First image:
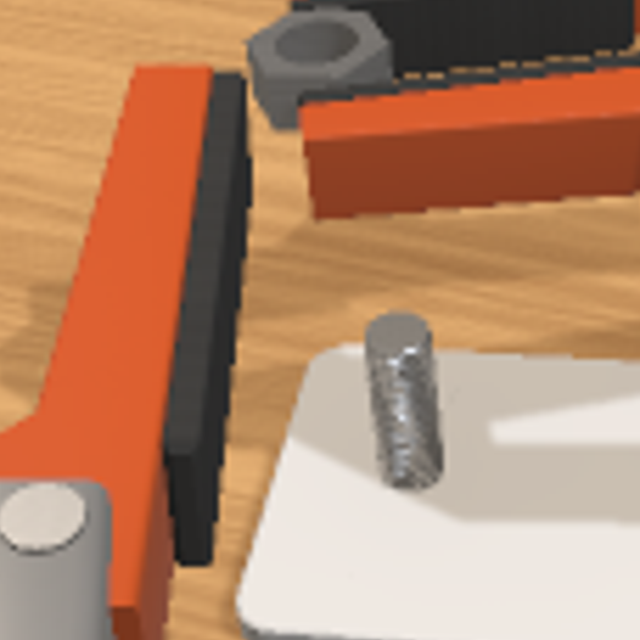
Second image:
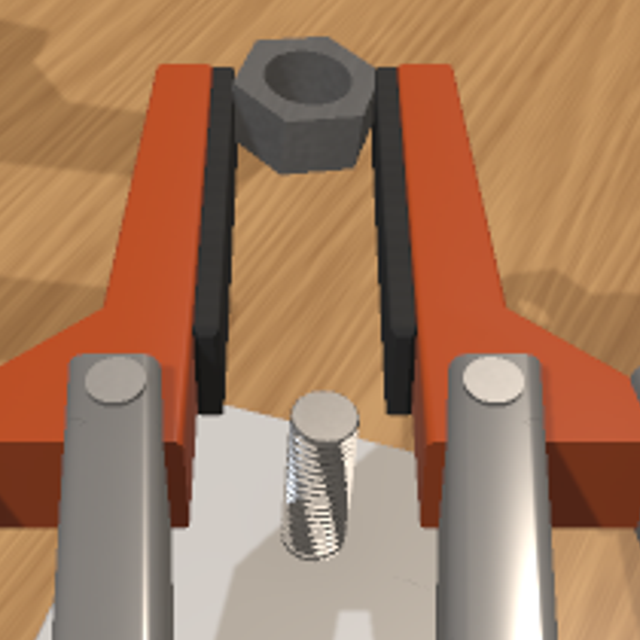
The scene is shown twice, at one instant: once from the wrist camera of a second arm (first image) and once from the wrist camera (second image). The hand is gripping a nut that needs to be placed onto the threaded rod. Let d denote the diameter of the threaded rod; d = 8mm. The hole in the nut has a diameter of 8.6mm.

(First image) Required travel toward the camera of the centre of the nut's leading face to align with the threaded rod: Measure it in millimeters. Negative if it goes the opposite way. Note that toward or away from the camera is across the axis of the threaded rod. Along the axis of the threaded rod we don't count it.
-4.9
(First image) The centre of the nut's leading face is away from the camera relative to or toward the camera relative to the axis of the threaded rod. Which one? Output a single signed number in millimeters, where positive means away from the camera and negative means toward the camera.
-4.9
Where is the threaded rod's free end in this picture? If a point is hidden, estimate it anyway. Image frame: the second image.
[325, 415]
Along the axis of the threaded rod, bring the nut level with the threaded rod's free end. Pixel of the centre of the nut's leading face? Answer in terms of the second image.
[282, 380]
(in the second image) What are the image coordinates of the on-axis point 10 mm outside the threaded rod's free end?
[331, 354]
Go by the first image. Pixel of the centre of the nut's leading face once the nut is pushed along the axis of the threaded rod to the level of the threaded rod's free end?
[356, 365]
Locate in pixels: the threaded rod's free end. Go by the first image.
[397, 332]
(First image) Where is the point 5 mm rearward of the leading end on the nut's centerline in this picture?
[318, 57]
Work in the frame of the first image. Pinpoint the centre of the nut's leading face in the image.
[323, 99]
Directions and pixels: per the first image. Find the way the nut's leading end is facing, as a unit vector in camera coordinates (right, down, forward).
[0.07, 0.82, 0.57]
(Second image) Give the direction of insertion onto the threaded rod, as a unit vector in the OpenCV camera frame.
[-0.06, 0.77, 0.64]
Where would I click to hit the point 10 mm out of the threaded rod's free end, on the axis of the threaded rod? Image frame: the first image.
[389, 264]
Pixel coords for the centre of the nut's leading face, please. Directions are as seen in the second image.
[300, 132]
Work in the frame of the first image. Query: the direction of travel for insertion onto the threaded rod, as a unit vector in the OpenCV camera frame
[0.07, 0.79, 0.61]
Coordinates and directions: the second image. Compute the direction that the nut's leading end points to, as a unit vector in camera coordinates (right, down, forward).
[-0.10, 0.77, 0.64]
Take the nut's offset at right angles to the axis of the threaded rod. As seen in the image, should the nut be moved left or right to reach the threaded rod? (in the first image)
Right
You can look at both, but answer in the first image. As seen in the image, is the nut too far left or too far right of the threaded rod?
Too far left
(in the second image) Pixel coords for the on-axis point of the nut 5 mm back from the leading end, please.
[305, 92]
